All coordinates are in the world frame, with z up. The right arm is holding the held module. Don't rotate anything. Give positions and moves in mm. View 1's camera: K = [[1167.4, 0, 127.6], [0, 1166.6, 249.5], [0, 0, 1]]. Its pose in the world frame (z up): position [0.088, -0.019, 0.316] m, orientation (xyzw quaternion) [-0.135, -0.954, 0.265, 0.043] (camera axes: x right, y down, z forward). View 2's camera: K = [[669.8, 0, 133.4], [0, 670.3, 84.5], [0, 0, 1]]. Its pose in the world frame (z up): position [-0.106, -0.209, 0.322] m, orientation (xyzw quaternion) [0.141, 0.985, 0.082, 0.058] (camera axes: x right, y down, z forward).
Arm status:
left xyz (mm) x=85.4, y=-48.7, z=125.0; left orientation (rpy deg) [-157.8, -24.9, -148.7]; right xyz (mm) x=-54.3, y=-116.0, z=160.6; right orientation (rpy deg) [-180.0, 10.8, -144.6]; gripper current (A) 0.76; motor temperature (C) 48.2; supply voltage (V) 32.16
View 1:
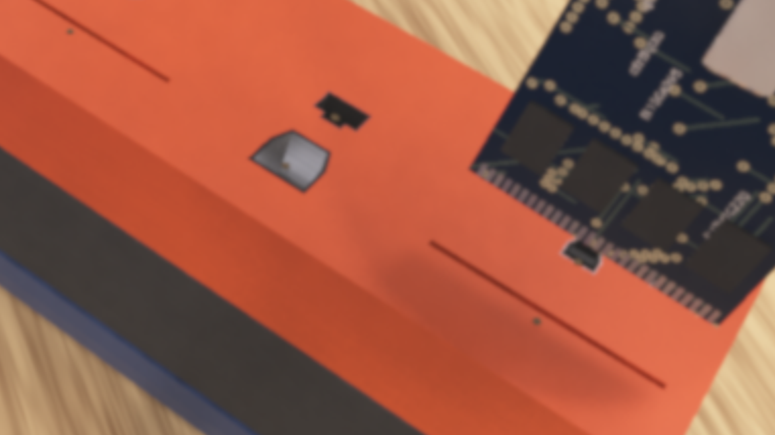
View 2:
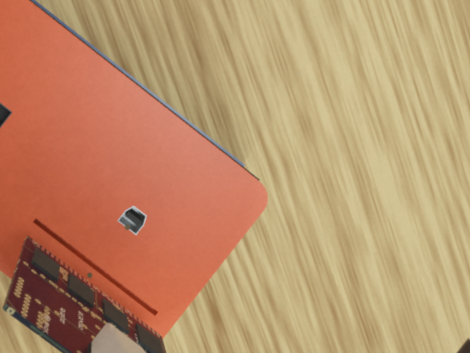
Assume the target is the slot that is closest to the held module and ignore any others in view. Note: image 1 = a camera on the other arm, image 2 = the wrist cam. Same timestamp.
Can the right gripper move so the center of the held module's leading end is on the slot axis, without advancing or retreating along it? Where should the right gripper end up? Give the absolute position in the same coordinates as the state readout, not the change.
x=-54.1, y=-115.9, z=160.6
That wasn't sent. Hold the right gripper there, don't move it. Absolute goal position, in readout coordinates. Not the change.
x=-54.3, y=-116.0, z=160.6
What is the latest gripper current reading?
0.76 A
